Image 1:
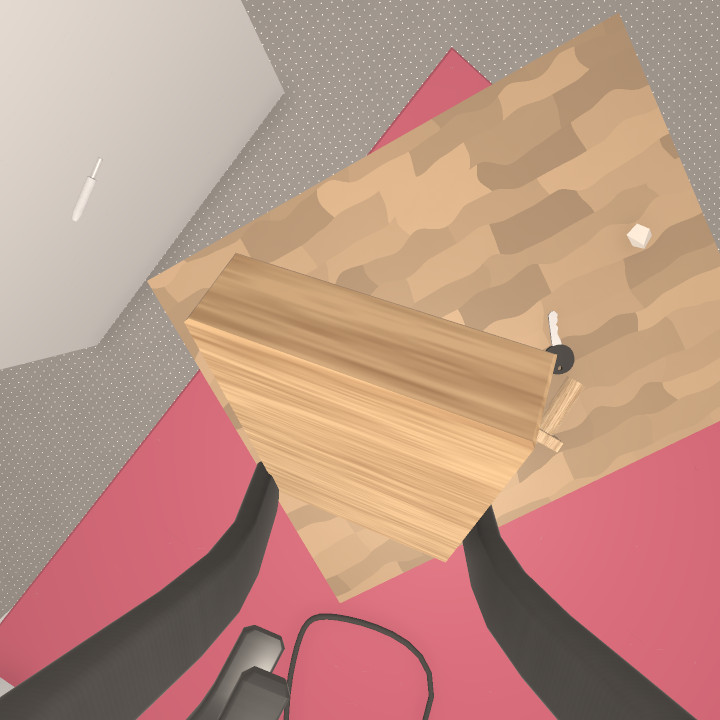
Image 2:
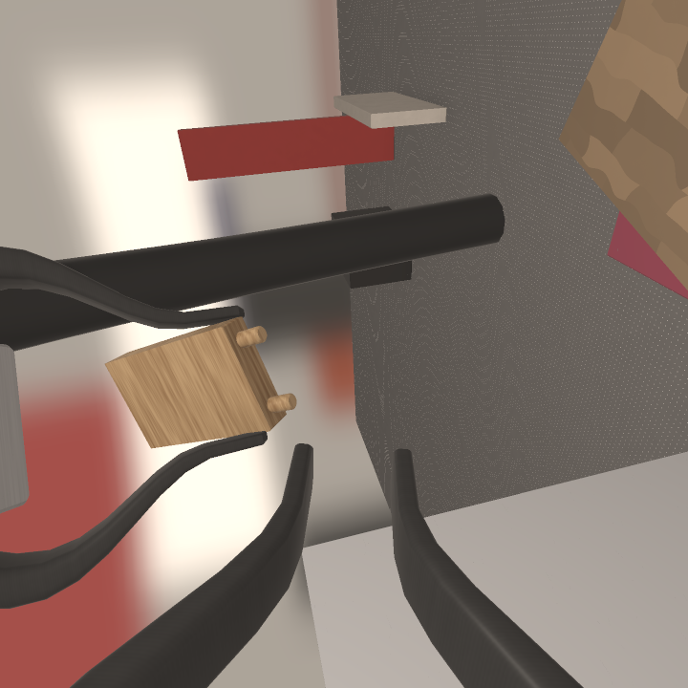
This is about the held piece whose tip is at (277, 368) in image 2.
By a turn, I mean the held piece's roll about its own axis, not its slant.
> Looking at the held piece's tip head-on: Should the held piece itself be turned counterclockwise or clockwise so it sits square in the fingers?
clockwise

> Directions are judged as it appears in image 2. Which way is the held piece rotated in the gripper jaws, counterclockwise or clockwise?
counterclockwise

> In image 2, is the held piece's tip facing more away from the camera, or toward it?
toward
